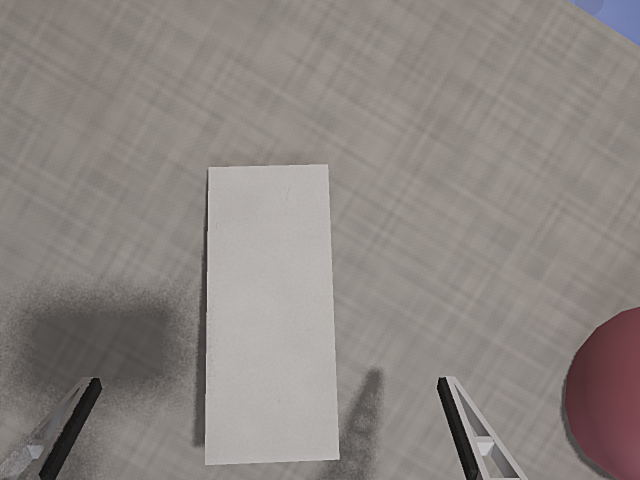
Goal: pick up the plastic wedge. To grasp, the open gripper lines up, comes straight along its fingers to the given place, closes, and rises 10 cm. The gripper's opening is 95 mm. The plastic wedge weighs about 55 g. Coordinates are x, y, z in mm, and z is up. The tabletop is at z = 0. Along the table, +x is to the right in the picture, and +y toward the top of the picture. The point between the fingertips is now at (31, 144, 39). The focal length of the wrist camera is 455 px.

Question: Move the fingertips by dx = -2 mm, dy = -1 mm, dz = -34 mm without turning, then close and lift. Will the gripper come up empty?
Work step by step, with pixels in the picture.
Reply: Open fingertips: (137, 350) and (403, 350)
Their height above the table: 6 mm
Way in: clear.
The fingers overlap it by 20 mm from their tips.
Width at the pads: 41 mm
Once gripped, the pads press on it head-on.
Weight: about 55 g
Center of mass: (272, 338)
The pads can hold that.
Answer: No

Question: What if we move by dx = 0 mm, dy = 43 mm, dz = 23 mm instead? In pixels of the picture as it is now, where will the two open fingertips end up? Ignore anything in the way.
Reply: (49, 232) and (469, 234)

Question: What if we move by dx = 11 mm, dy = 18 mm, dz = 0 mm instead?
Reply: (140, 320) and (477, 320)
